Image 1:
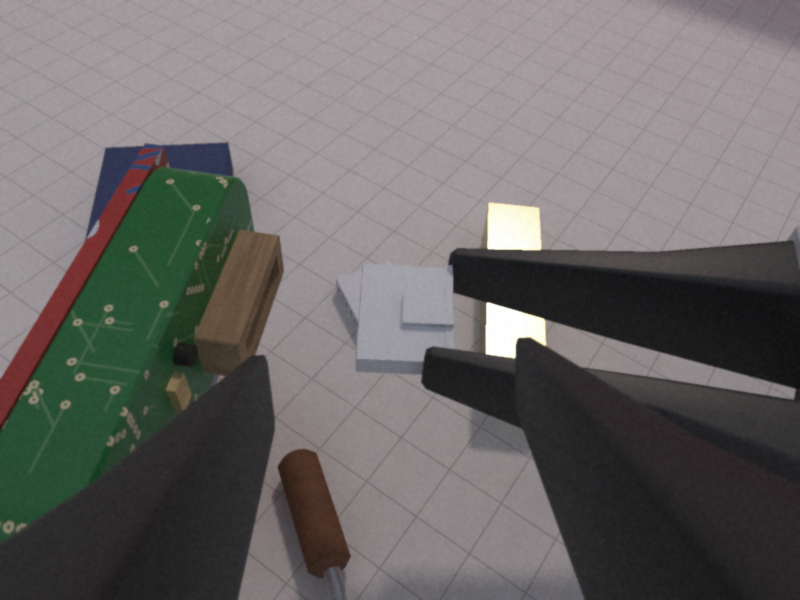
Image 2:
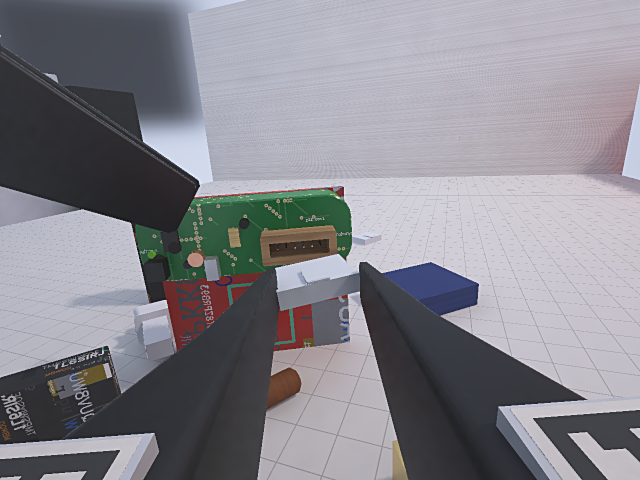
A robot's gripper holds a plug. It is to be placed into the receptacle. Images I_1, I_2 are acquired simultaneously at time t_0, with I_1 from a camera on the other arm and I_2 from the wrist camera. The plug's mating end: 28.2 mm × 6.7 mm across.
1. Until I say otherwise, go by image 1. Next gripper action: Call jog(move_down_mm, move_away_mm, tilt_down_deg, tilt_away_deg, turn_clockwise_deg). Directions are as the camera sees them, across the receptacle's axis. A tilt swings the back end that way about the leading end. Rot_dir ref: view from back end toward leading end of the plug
jog(0.7, -2.0, 6, -4, 5)
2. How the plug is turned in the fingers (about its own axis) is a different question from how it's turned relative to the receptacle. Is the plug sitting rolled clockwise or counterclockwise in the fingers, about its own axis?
Counterclockwise
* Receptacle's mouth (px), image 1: (263, 304)
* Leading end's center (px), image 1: (359, 316)
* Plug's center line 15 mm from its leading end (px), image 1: (418, 318)
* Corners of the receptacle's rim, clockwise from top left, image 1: (276, 254), (279, 272), (249, 359), (245, 342)
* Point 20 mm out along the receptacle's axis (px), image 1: (341, 316)
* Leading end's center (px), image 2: (307, 268)
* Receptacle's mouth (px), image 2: (299, 248)
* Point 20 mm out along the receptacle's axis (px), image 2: (302, 262)
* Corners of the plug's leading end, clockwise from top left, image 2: (271, 268), (338, 253), (340, 268), (275, 283)
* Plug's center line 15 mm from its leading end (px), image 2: (315, 282)
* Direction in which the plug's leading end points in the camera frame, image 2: [-0.24, -0.27, 0.93]
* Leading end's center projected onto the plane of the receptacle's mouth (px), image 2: (303, 250)
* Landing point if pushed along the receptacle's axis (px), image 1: (265, 302)
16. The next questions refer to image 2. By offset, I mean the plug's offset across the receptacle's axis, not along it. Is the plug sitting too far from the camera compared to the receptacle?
Yes
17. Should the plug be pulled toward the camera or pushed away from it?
pulled
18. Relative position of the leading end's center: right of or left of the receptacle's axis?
Right
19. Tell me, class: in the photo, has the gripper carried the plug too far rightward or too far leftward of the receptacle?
It has carried it too far rightward.
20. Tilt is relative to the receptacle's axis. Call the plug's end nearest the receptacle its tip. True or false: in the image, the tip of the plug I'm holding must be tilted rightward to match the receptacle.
True
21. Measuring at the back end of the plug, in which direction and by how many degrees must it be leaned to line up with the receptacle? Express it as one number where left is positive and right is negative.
+7°
